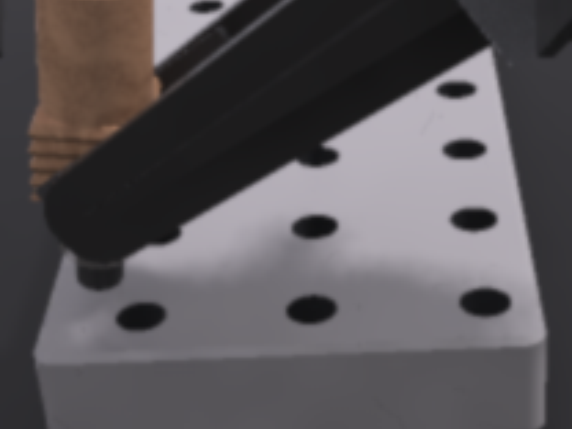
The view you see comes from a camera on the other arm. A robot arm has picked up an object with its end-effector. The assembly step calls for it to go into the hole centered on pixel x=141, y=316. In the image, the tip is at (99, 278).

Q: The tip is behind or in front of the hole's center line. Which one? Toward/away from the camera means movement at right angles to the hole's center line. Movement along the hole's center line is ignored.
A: behind
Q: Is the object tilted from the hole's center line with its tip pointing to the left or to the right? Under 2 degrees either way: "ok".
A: left
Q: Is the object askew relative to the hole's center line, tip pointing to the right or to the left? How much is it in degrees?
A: left, 7 degrees
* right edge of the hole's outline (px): (166, 312)
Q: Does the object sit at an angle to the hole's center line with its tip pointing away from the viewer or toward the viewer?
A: away
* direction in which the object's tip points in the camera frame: [-0.04, 0.85, 0.53]
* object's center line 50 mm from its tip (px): (95, 53)
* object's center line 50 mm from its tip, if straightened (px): (62, 48)
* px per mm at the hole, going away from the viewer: 2.9
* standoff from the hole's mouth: 5 mm
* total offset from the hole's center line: 11 mm
